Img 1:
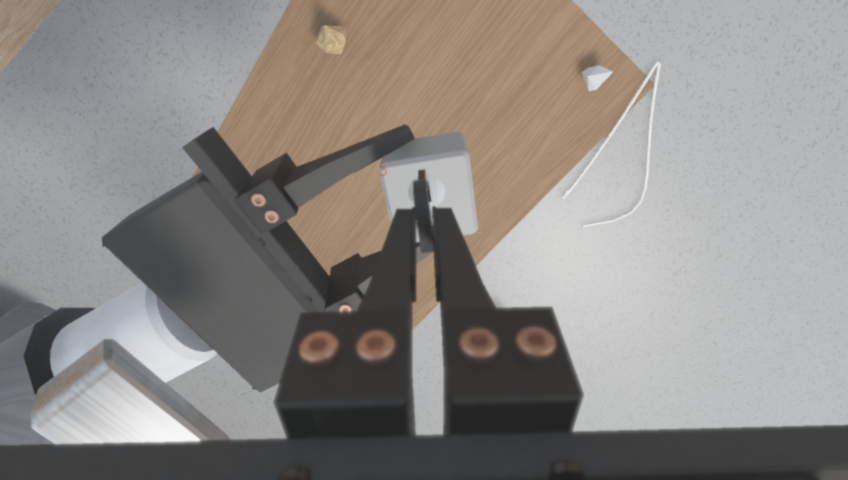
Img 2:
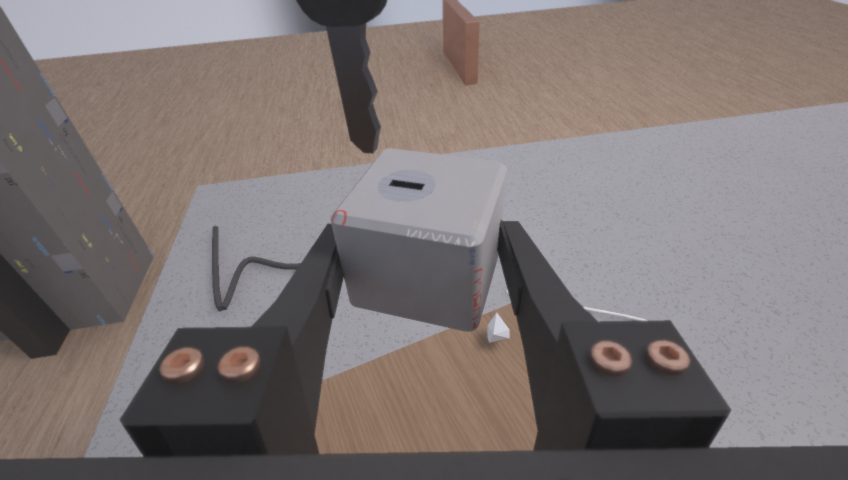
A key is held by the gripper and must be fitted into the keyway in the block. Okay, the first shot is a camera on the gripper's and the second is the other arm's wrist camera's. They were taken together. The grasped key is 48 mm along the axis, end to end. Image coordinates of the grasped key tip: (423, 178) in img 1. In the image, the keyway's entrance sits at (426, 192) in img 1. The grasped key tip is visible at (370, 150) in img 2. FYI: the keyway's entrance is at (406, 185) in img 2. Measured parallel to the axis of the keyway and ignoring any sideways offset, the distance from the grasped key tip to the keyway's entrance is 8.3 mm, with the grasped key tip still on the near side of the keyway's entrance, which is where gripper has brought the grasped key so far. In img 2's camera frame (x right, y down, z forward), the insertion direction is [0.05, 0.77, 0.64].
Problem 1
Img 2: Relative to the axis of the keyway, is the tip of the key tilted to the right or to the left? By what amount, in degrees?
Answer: 2° right

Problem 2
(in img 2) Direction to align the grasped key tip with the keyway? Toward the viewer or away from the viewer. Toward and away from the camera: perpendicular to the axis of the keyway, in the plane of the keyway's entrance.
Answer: Toward

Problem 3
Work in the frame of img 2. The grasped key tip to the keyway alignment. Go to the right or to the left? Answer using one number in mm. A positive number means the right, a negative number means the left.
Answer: 7.9

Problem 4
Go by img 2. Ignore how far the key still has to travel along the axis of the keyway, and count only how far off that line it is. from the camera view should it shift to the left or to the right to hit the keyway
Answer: to the right

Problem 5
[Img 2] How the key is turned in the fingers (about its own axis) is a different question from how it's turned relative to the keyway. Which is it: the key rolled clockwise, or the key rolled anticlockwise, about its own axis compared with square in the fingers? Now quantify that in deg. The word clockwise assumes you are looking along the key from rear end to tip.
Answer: 6° anticlockwise

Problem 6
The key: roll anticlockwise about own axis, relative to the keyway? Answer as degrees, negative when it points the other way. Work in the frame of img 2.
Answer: -2

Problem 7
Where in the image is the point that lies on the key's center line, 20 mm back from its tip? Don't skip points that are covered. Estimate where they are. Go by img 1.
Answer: (423, 195)

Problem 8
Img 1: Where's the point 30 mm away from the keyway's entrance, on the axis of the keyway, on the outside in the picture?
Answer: (426, 225)

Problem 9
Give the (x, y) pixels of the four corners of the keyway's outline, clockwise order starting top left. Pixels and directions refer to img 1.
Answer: (420, 182), (428, 181), (431, 201), (424, 202)

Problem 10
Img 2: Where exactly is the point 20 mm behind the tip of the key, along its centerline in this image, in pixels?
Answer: (354, 65)

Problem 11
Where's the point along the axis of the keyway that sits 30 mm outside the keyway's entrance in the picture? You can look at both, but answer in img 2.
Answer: (396, 61)

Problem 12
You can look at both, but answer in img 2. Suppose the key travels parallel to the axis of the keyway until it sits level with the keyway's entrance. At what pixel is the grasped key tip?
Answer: (374, 180)

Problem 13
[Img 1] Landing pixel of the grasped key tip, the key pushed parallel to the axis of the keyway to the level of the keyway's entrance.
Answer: (423, 171)
